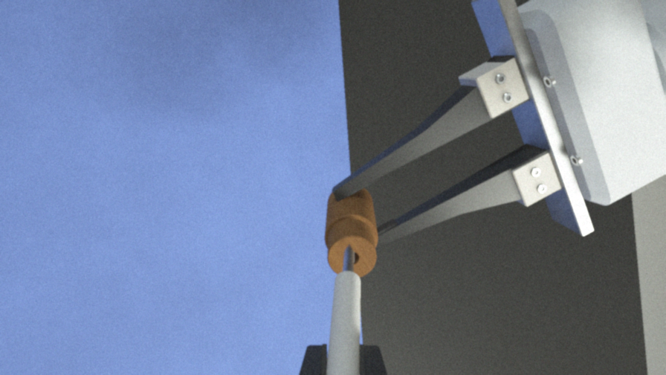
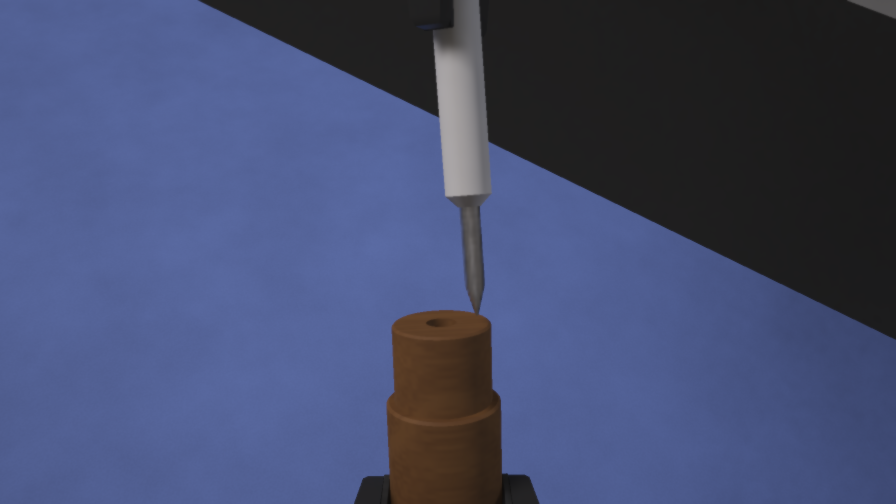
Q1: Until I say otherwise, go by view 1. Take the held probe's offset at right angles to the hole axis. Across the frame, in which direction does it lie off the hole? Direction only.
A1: left
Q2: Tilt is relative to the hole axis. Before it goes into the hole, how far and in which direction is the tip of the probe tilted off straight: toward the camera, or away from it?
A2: 4.1° toward the camera
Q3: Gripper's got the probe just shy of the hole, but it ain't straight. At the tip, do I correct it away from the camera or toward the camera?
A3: Away
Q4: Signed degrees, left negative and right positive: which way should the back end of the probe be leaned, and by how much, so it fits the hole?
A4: +2.4°
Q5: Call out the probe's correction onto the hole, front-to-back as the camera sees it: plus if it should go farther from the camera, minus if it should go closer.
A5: +6.4 mm
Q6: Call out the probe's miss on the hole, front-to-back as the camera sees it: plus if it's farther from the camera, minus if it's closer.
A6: -6.4 mm
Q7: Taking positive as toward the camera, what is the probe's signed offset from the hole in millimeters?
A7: +6.4 mm
